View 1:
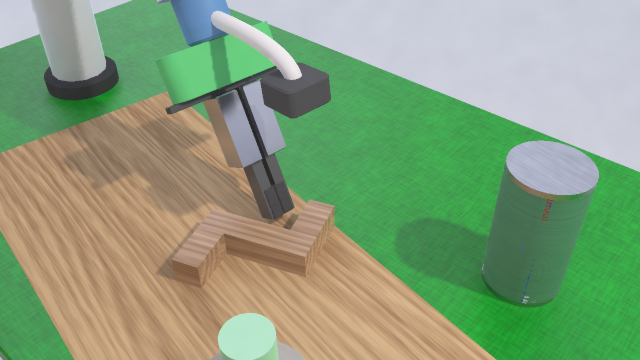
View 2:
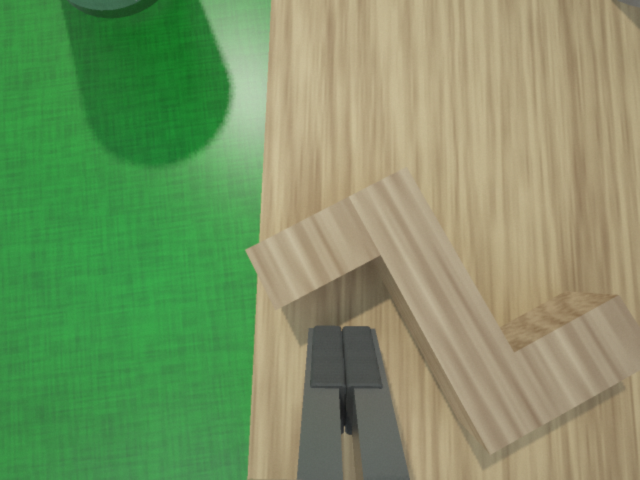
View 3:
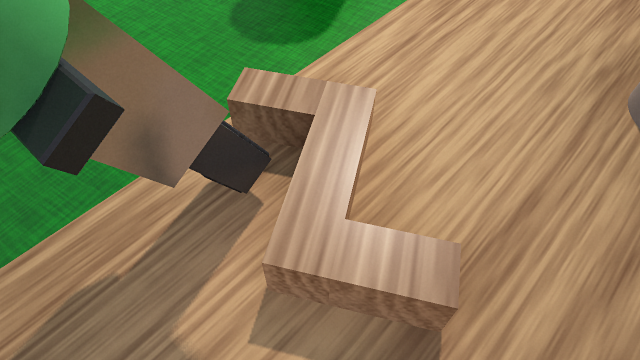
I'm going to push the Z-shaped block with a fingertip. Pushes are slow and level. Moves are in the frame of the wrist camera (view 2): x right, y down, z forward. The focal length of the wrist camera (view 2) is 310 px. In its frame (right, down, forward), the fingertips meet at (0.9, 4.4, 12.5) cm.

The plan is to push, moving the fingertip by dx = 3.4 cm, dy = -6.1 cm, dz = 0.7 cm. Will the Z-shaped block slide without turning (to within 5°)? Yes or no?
No

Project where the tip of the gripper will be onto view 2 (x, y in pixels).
(419, 198)

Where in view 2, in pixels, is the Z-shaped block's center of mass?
(433, 300)

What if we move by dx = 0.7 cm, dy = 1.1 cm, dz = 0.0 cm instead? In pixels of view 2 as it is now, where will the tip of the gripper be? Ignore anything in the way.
(358, 375)
